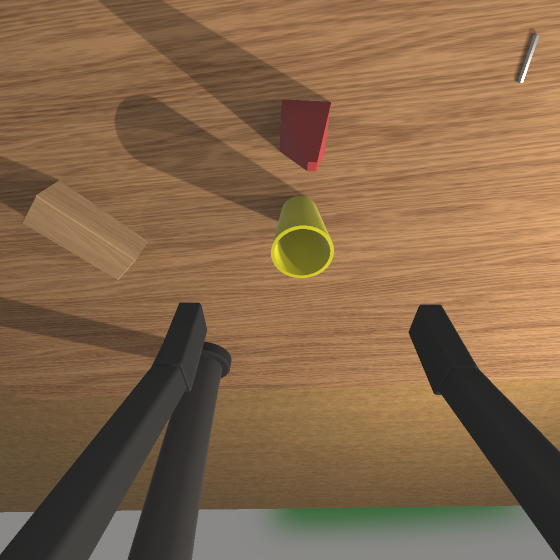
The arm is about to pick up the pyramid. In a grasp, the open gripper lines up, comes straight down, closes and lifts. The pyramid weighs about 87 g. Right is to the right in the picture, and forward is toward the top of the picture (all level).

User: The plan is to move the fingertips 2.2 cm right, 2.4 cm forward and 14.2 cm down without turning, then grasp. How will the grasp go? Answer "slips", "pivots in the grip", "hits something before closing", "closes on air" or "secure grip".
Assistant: secure grip

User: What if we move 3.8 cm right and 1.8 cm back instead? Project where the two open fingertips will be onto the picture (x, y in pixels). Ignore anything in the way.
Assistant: (296, 345) and (488, 347)

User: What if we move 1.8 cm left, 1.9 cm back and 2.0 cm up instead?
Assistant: (156, 386) and (371, 389)

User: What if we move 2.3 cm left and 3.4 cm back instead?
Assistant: (167, 366) and (343, 368)
